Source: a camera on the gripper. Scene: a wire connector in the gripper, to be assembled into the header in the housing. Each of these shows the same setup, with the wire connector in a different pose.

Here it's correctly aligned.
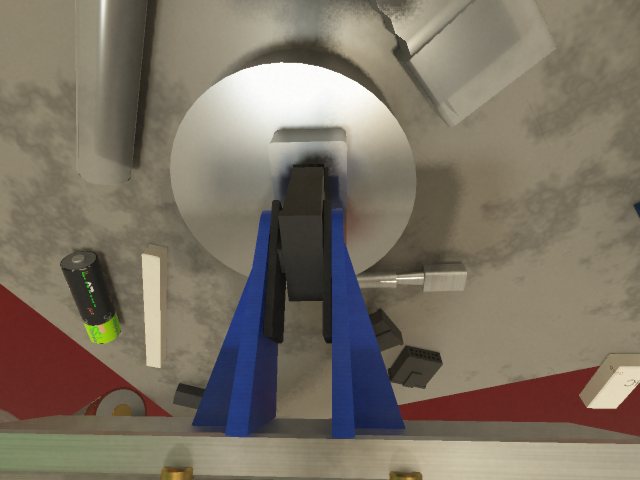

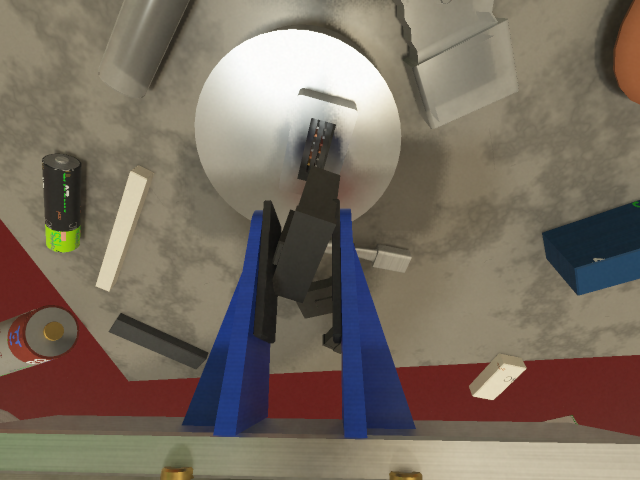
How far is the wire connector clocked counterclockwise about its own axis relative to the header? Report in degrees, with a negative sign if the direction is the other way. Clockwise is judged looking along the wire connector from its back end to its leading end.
-4

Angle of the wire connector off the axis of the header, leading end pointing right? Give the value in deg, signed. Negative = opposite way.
4

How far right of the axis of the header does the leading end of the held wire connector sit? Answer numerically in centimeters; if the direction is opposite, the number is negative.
0.10

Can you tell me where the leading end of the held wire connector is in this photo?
[313, 204]

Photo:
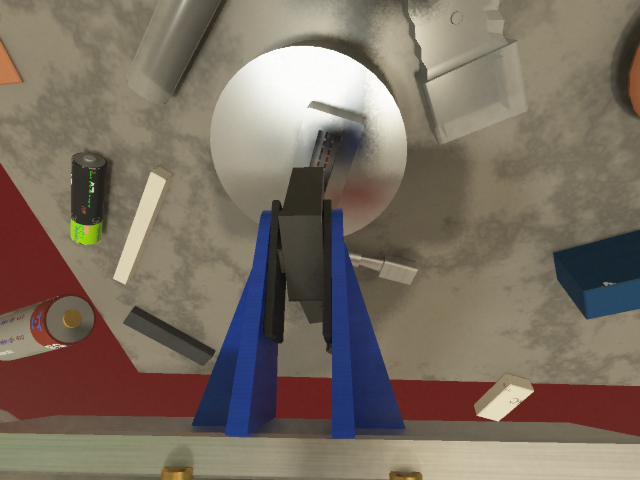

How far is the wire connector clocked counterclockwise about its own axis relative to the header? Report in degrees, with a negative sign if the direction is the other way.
17

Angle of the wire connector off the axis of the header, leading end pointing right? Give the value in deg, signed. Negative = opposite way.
-5

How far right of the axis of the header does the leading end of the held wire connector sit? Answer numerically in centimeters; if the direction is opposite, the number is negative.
0.00

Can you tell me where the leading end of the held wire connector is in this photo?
[310, 203]

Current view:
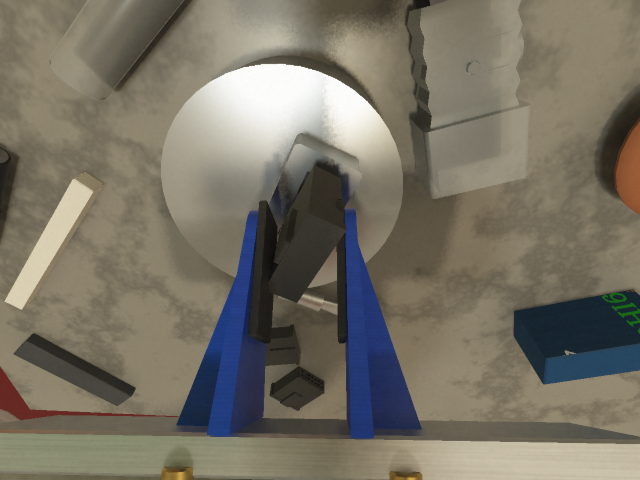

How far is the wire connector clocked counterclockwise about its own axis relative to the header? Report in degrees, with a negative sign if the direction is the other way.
-2

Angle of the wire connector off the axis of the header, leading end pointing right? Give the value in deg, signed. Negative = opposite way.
1

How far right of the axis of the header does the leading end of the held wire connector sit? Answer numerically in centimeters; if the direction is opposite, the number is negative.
0.10

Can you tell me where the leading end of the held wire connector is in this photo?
[309, 203]

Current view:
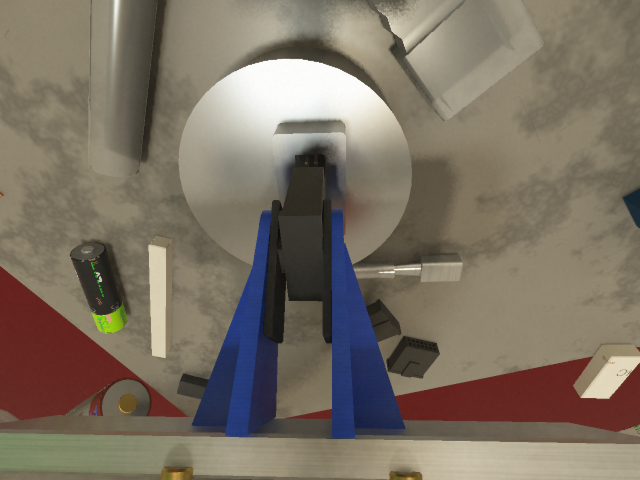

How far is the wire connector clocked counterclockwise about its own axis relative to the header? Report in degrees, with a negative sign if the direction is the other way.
0

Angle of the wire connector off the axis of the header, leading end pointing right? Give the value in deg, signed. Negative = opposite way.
0

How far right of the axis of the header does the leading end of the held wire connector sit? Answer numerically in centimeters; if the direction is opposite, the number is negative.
0.02

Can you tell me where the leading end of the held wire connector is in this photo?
[310, 203]

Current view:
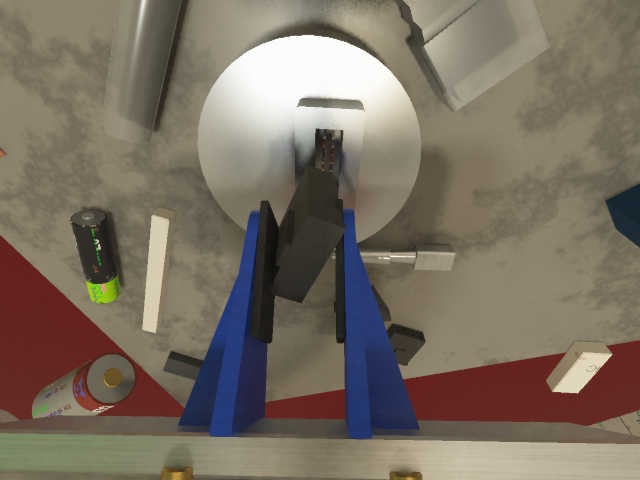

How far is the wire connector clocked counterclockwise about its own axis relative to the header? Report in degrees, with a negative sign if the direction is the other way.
-22

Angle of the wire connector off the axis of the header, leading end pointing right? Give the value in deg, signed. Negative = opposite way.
-3

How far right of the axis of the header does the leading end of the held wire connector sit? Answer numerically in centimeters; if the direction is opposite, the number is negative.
-0.51

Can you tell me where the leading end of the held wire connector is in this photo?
[305, 202]

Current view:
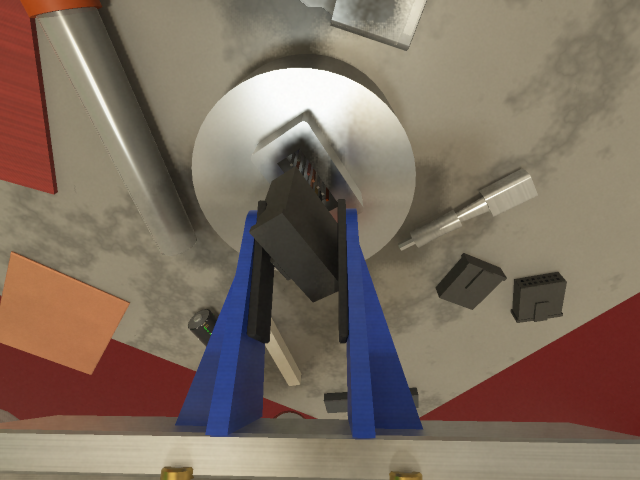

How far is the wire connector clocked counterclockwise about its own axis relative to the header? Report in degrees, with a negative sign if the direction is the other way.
0

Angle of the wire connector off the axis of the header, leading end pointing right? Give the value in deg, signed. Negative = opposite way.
0

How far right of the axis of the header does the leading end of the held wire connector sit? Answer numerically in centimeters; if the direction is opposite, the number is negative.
0.00

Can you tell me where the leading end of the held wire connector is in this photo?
[307, 203]

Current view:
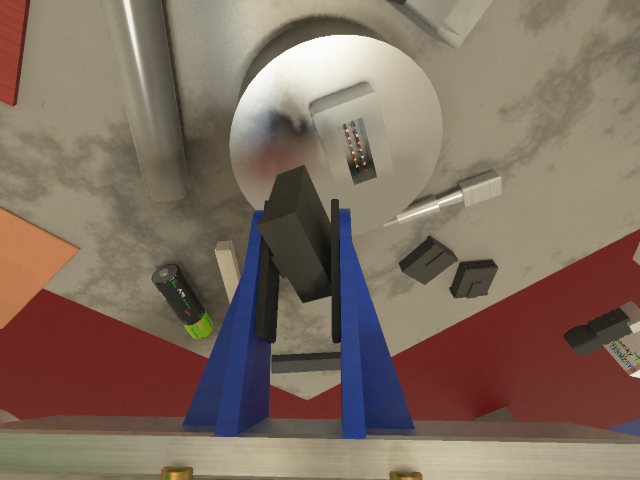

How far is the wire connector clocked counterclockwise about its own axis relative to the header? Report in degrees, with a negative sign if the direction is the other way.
3

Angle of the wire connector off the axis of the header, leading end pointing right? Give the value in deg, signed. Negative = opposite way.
7

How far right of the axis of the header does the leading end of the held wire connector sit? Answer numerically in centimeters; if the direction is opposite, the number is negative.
-1.79

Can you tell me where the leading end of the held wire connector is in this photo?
[306, 203]
